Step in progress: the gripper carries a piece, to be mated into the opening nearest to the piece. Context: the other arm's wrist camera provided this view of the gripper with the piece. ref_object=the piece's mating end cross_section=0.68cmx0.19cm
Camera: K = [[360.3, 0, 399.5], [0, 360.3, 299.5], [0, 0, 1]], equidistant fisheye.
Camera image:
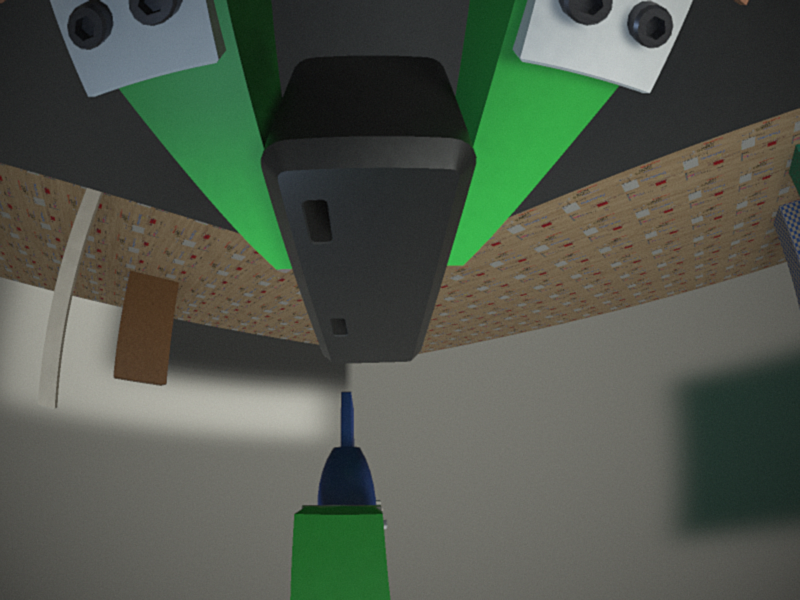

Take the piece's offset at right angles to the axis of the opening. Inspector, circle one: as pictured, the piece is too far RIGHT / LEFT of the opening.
Right

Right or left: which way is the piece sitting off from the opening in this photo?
right

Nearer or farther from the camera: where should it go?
nearer

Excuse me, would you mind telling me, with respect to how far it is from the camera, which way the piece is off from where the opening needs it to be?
Too far from the camera

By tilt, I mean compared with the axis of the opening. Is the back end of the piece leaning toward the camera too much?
Yes

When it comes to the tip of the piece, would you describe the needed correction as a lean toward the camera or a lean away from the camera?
Toward

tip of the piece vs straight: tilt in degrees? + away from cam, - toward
+12°
